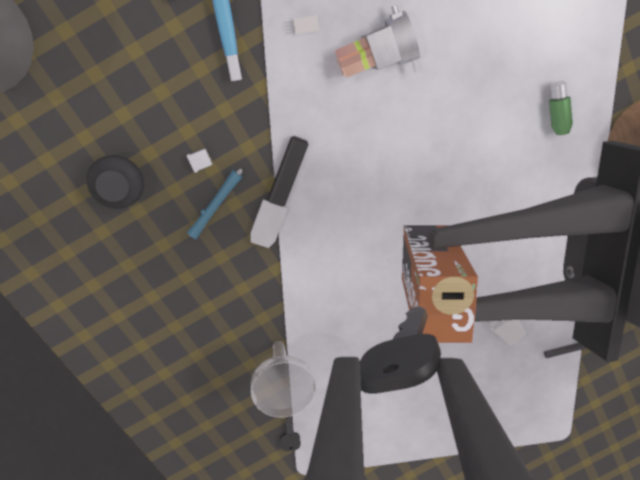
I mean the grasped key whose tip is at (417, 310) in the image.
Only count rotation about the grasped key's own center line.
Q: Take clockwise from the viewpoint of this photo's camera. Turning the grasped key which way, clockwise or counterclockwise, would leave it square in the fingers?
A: Clockwise
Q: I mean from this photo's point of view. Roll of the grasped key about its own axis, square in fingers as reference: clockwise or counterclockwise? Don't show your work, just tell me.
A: Counterclockwise
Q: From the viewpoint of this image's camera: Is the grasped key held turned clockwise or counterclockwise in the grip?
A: Counterclockwise
